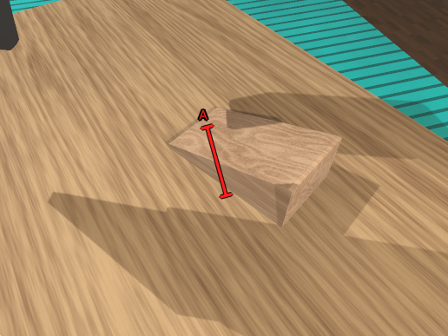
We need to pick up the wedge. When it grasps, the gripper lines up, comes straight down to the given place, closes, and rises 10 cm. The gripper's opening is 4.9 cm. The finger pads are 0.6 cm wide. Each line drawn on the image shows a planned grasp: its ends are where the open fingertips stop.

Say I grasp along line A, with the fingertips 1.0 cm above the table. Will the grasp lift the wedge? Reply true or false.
false
